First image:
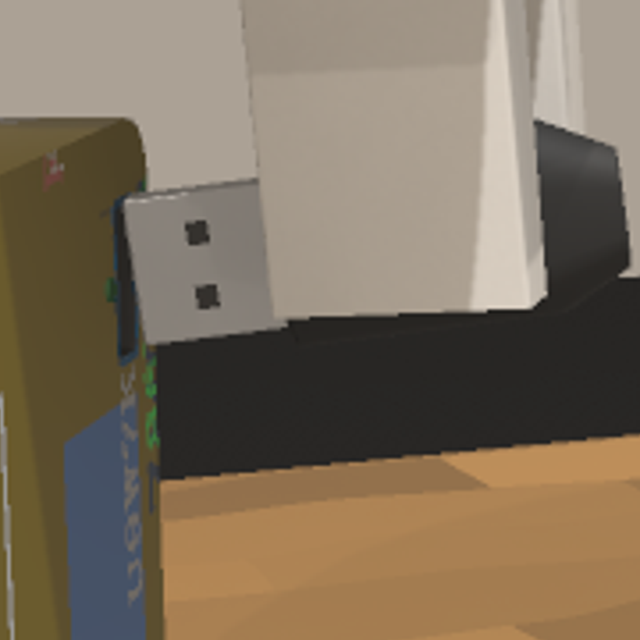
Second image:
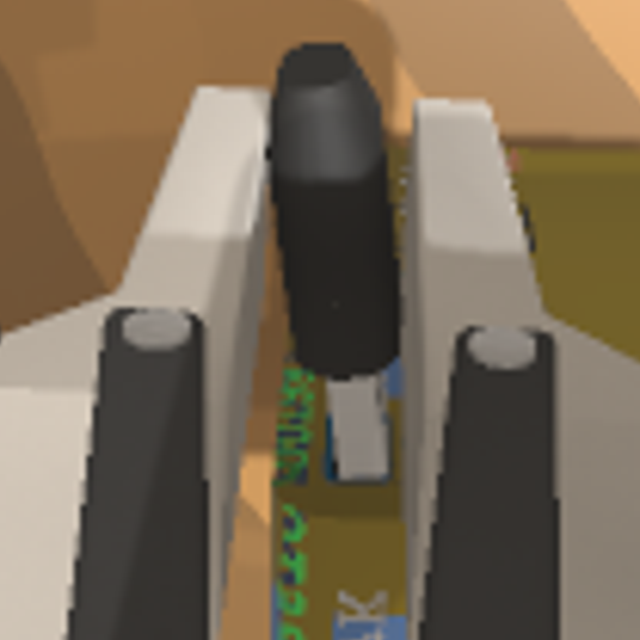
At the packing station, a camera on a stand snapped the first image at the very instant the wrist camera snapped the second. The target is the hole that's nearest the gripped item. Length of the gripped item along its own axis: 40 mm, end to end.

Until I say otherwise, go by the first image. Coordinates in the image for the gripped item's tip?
(136, 269)
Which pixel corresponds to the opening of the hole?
(125, 279)
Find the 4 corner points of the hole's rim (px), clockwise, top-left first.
(114, 209), (130, 200), (136, 348), (120, 359)
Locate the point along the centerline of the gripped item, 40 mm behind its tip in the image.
(622, 207)
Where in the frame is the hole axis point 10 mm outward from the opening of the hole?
(245, 281)
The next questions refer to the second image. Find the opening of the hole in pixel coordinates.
(357, 445)
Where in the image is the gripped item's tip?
(363, 440)
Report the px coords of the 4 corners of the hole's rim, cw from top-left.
(334, 413), (382, 414), (382, 479), (331, 478)
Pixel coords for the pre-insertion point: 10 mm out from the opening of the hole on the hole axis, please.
(359, 350)
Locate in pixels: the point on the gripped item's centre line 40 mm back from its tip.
(315, 66)
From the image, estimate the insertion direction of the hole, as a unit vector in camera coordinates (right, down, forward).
[-0.02, 0.97, 0.23]
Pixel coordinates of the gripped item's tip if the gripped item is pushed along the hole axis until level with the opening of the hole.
(363, 450)
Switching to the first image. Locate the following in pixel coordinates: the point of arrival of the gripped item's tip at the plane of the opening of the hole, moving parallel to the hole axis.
(123, 269)
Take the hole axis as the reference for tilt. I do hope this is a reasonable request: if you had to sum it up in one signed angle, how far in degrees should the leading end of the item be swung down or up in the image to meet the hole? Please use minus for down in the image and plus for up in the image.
+8°
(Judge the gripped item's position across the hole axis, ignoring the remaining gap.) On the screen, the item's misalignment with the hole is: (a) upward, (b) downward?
(a) upward
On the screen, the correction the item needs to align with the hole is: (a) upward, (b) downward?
(b) downward
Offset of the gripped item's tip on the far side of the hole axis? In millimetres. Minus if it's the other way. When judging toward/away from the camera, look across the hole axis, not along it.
-0.7
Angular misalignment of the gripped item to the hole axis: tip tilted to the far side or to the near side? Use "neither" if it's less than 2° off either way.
Near side
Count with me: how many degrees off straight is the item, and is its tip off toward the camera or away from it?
6 degrees, toward the camera.
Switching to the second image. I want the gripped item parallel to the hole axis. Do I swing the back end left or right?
Right
